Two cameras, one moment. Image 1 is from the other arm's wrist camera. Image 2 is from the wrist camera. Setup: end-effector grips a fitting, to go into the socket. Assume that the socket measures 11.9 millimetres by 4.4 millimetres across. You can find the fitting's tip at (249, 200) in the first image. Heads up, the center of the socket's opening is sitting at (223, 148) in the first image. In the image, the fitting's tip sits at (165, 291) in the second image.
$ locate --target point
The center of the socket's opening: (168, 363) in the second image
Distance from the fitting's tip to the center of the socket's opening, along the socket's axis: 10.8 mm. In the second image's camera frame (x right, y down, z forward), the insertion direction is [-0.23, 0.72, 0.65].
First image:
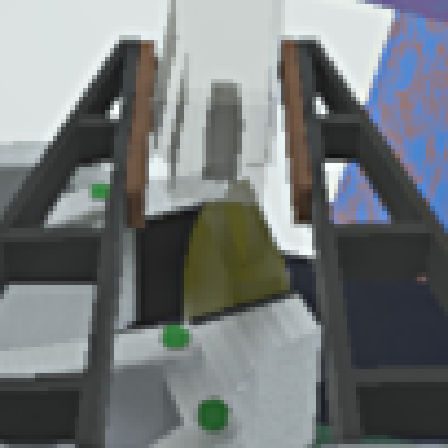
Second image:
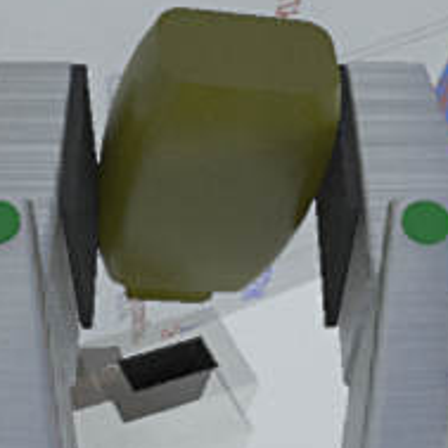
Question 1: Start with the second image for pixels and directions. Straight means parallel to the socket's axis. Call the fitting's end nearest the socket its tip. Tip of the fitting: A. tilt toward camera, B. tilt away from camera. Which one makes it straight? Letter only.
A
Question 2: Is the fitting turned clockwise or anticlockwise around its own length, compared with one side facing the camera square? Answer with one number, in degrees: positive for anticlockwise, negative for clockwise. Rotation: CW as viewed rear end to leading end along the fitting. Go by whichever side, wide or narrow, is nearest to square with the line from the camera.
19
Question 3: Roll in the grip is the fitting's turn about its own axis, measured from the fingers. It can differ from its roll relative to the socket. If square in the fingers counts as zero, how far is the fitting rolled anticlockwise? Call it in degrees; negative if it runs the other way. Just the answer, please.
4
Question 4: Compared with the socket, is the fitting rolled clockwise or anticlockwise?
clockwise
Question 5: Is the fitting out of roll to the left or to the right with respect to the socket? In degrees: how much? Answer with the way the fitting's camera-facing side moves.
left, 23 degrees
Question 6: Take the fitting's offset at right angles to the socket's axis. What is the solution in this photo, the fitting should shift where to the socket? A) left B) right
B
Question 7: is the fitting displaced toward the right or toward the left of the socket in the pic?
toward the left
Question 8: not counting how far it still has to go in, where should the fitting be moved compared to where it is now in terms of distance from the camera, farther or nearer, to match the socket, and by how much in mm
nearer, 2.4 mm
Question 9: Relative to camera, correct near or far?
Near
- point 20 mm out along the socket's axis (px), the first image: (225, 230)
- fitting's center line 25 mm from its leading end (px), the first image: (234, 302)
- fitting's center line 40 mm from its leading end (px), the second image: (239, 77)
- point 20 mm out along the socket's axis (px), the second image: (203, 267)
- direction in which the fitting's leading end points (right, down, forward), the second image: [-0.20, 0.64, 0.74]
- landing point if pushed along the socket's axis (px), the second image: (148, 341)
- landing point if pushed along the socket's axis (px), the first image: (249, 154)
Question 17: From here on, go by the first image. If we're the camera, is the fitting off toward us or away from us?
toward us
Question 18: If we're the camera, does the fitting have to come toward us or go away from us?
away from us
